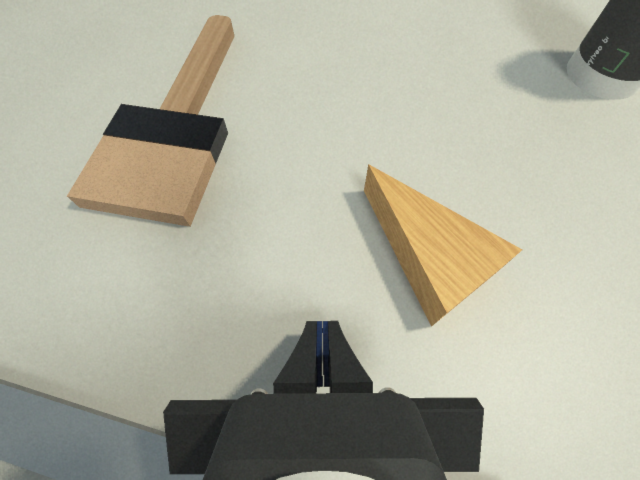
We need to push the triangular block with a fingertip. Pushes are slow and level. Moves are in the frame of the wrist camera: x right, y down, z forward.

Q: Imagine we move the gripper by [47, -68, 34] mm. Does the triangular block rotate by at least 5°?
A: Yes

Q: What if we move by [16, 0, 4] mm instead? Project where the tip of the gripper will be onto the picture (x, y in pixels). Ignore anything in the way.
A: [356, 331]
